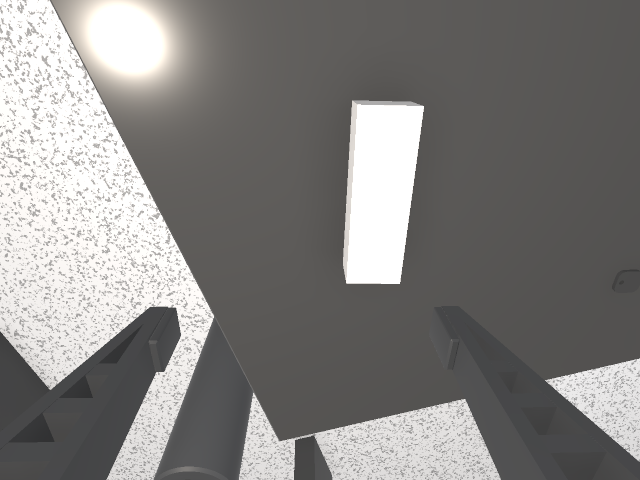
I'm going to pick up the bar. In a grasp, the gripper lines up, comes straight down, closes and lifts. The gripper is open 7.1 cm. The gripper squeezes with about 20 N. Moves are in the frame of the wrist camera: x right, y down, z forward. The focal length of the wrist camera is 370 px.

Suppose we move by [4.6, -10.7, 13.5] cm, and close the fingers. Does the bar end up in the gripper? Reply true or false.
true

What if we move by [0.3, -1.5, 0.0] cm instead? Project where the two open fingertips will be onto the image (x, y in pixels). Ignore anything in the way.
[191, 267] and [442, 267]

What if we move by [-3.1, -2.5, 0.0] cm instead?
[68, 232] and [322, 233]
